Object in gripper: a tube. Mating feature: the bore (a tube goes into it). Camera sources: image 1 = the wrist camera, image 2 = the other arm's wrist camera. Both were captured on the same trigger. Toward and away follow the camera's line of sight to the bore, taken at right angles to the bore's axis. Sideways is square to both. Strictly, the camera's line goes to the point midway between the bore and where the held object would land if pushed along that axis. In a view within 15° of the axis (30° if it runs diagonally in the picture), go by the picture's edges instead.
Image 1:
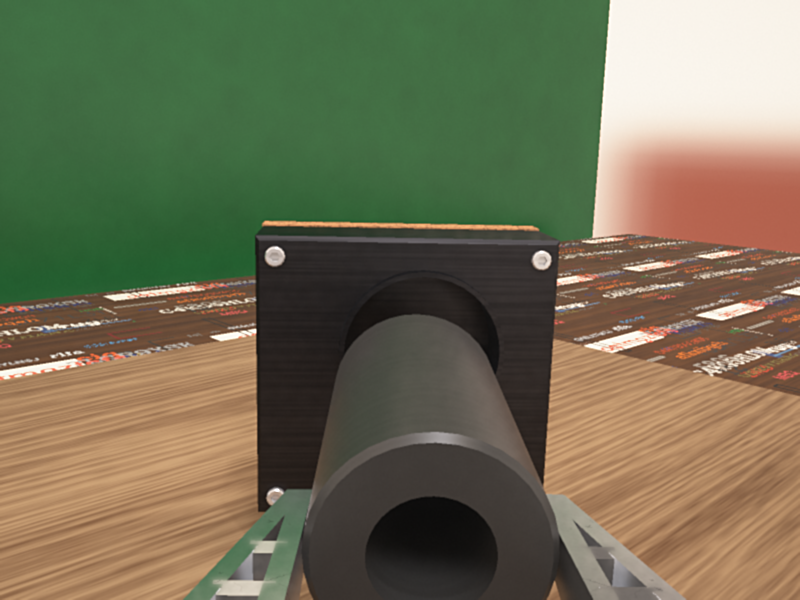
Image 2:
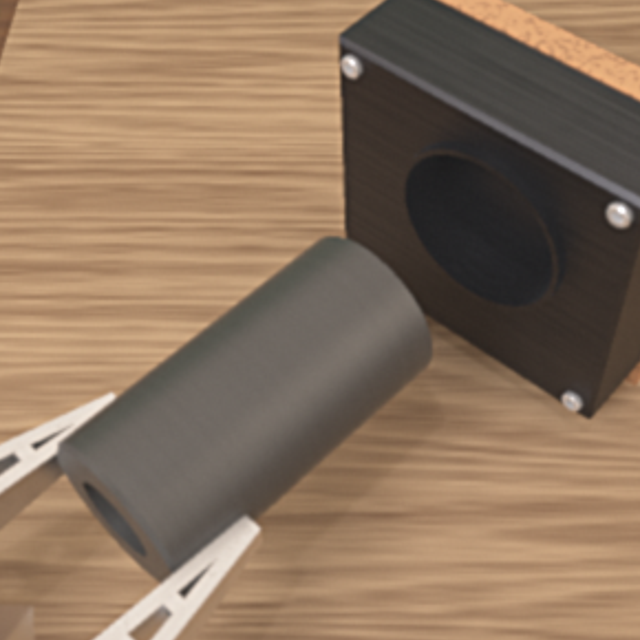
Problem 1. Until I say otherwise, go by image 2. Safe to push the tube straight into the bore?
No. Swing the tube's rear end 3 degrees down in the image and 2 degrees toward the camera, pivoting on its tip. Shift the tube 0.0045 m down in the image and 0.0027 m toward the camera. Then slide it straight in.

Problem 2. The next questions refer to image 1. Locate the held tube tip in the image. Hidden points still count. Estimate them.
(414, 392)

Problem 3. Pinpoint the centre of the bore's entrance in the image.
(422, 354)

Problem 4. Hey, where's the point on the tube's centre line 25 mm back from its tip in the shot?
(418, 431)

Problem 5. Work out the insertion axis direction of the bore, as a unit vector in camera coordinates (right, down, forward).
[-0.08, -0.20, 0.98]

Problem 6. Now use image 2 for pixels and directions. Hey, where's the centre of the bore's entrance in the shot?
(476, 233)

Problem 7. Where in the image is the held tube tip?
(370, 306)

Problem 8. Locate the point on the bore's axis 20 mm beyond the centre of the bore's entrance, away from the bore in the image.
(423, 282)

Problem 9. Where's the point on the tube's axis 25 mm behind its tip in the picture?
(291, 372)

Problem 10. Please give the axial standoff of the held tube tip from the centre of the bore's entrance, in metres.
0.0330 m

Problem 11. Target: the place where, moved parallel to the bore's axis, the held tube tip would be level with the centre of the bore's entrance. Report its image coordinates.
(458, 223)

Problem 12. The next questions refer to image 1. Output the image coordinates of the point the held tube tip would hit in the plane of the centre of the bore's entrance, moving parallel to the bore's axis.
(403, 355)

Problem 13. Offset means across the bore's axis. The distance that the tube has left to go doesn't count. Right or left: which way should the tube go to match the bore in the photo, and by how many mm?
Right, 5.0 mm

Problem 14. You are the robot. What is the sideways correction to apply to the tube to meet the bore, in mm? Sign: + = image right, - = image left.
+5.0 mm
